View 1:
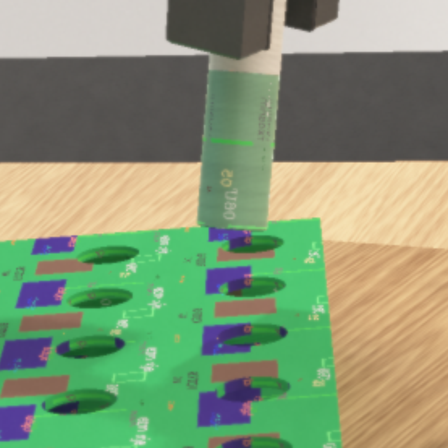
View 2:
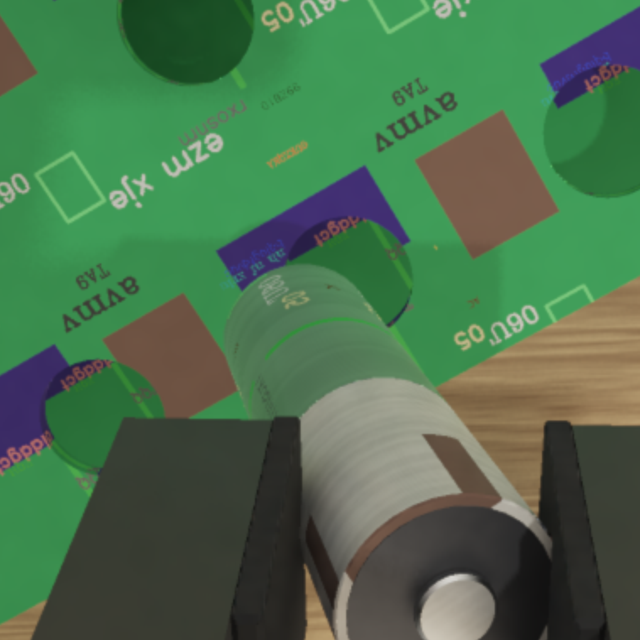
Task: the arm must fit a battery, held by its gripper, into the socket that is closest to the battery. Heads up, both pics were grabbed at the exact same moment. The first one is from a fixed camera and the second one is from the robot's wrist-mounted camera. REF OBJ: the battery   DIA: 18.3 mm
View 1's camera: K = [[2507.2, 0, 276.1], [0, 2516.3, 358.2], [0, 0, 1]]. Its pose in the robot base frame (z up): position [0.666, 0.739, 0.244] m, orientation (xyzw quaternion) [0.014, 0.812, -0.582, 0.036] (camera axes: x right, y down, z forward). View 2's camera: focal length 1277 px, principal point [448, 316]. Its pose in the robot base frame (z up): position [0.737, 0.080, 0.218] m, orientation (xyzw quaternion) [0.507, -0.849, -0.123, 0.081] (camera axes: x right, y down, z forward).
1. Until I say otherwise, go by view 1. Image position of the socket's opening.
[252, 334]

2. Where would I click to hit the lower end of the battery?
[231, 228]

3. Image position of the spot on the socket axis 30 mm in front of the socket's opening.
[243, 224]

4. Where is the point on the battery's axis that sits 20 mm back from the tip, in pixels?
[237, 150]

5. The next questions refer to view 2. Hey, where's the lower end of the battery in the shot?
[298, 335]

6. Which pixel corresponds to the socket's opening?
[348, 279]

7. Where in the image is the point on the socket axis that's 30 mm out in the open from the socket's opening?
[333, 344]

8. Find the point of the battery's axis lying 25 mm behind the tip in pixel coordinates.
[341, 411]

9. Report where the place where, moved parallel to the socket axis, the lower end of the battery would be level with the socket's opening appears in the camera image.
[319, 272]

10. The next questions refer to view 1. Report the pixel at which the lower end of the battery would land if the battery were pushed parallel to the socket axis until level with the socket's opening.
[240, 339]

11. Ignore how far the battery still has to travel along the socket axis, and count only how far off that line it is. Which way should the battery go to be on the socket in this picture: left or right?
right

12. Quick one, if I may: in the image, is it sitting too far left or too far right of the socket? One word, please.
left

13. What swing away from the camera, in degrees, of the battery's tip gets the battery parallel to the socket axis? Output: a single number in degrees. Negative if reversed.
13.0

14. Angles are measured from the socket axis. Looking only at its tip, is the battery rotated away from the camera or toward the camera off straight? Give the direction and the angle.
Toward the camera, 13.0°

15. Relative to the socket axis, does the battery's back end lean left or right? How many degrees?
9.3° right

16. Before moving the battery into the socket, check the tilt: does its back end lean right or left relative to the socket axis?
right

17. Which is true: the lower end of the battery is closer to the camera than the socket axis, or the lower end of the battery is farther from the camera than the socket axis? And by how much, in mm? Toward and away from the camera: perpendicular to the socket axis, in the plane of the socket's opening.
2.9 mm closer

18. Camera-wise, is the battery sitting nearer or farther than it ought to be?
nearer
